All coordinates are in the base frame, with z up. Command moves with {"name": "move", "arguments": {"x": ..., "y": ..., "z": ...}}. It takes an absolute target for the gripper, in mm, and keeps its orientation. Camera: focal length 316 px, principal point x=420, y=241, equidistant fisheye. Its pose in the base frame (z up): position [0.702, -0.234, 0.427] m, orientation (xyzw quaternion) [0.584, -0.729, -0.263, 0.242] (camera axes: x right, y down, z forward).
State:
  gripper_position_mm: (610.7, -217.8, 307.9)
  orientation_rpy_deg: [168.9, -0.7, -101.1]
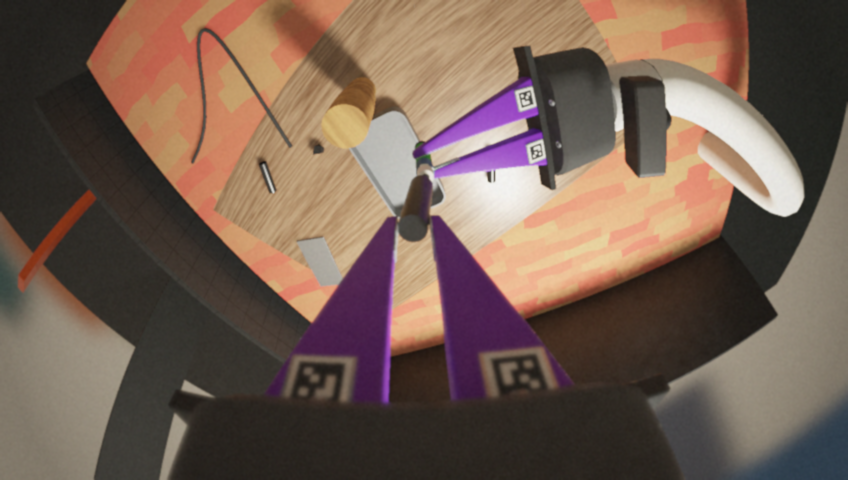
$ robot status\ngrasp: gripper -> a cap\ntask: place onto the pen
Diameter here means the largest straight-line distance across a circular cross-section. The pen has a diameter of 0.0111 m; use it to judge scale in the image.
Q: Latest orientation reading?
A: [168.9, -0.7, -101.1]
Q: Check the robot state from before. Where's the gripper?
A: (610.7, -217.8, 307.9)
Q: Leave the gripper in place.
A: {"name": "move", "arguments": {"x": 610.7, "y": -217.8, "z": 307.9}}
